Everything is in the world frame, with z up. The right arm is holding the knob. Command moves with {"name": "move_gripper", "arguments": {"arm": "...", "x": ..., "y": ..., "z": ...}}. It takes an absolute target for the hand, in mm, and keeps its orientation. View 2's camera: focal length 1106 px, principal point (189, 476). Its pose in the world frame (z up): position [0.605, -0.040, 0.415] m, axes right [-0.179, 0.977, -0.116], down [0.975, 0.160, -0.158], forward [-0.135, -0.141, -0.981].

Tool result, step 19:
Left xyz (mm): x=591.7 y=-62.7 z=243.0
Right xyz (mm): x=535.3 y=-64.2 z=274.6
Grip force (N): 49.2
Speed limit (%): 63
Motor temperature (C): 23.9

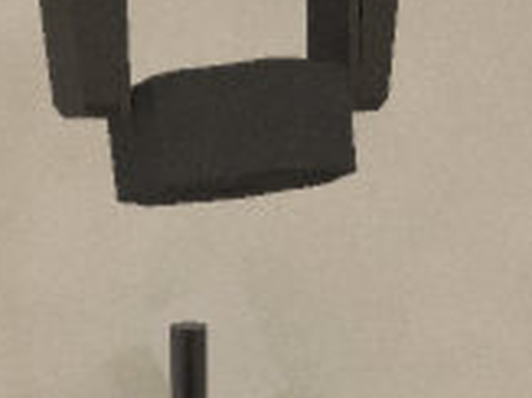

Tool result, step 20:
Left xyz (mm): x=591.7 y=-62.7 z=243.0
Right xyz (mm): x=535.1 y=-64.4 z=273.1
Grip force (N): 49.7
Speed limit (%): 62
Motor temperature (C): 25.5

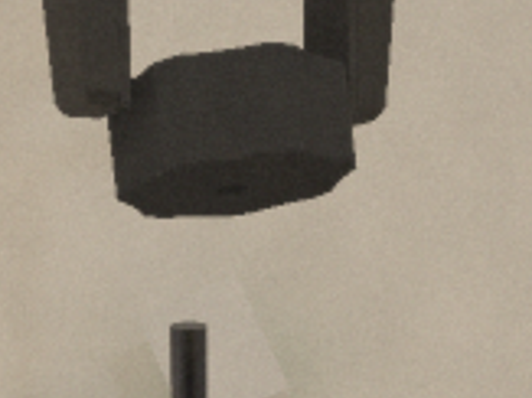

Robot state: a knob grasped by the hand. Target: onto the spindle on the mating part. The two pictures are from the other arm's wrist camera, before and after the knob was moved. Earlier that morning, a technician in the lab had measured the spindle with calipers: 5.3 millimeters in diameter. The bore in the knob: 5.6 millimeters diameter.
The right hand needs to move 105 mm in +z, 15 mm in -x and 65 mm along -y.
{"name": "move_gripper", "arguments": {"arm": "right", "x": 520.1, "y": -129.4, "z": 378.1}}

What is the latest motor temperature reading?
25.5 C
